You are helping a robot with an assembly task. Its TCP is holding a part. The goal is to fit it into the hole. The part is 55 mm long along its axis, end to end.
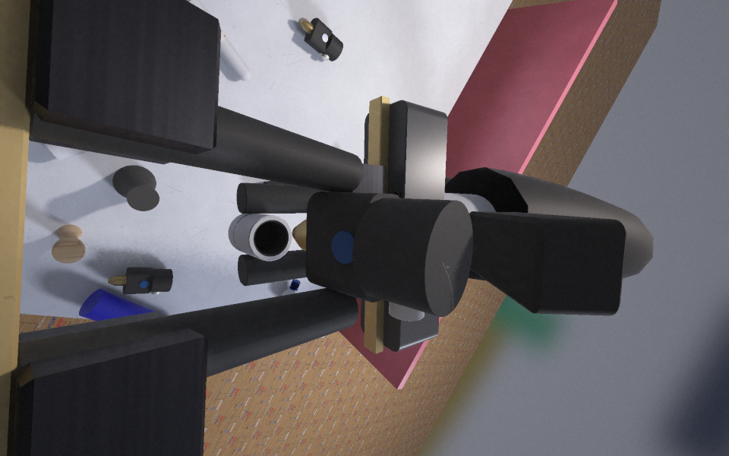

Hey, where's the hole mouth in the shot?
(271, 238)
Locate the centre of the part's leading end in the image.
(297, 232)
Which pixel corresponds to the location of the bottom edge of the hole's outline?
(267, 254)
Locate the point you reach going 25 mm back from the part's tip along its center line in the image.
(352, 242)
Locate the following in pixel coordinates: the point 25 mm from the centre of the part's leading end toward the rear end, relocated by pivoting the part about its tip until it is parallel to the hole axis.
(341, 240)
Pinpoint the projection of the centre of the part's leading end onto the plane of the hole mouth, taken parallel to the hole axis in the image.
(282, 229)
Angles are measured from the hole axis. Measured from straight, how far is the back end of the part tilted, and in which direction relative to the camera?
10.2°, away from the camera
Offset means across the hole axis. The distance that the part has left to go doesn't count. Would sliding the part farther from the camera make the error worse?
Yes
